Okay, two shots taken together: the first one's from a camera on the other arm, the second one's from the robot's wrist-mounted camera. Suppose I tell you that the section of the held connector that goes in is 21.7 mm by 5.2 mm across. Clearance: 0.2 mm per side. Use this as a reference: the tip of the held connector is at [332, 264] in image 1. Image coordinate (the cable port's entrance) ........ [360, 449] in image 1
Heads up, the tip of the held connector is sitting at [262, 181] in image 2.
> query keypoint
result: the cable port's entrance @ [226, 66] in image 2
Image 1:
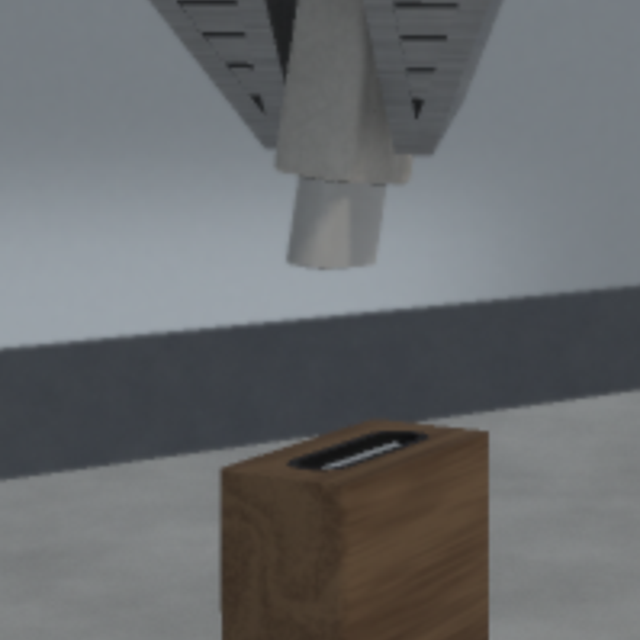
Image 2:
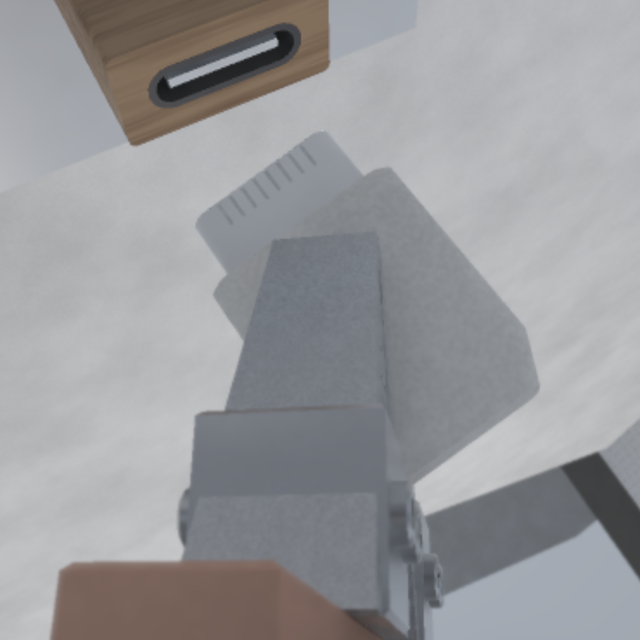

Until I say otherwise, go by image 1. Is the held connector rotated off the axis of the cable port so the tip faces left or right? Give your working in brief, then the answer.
Tip at [332, 264]
20 mm back along its center line: [356, 92]
If it were straight, that would be at [331, 90]
The difference has a component of 25.7 px right
At about 8.72 px/mm, that's 25.7 / 8.72 = 2.9 mm
Its rear end leans asin(2.9 / 20) = 8° that way, so its tip points left
Answer: left

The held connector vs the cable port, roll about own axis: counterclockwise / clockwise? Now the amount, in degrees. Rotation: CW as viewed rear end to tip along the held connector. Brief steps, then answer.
Across its tip, its midline runs from [310, 260] to [353, 267]
Matched to the cable port, that would run from [313, 260] to [351, 267]
So it's rolled about 15° counterclockwise
Answer: 15 degrees counterclockwise

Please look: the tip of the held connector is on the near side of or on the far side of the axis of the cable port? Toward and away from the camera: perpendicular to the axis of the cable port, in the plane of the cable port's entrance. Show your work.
Image 1: tip at [332, 264], cable port at [360, 449]
Image 2: tip at [262, 181], cable port at [226, 66]
Let g be the gap along the axis, d the offset away from image 1's camera, and s the offset to the right in image 1
s ≈ -3.2 mm
In image 1 it looks 21.2 mm out along the axis: 0.98 g + 0.21 d = 21.2
In image 2 it looks -4.3 mm across the axis (right is positive): 0.97 d + 0.25 s = -4.3
Solving: g = 22.4 mm, d = -3.6 mm
Answer: near side

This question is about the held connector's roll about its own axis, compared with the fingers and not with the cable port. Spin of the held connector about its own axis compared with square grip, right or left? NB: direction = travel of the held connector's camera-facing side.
right

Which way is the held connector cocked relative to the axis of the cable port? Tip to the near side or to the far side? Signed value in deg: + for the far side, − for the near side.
-2

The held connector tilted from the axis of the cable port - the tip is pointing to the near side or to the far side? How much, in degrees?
2 degrees to the near side

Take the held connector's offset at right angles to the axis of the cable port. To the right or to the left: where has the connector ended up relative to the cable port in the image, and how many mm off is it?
To the left, 3.2 mm
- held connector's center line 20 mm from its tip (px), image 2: [348, 295]
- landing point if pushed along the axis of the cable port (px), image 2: [195, 74]
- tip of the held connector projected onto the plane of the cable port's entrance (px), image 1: [333, 456]

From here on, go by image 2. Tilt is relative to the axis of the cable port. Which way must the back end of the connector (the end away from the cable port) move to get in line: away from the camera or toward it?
Toward it

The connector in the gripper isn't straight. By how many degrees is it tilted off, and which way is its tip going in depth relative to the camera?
8°, tip toward the camera

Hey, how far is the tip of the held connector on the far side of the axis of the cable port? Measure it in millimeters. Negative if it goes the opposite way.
-2.0

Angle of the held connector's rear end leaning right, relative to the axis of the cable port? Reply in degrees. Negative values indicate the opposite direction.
4

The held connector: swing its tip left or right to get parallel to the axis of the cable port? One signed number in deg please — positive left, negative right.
-4
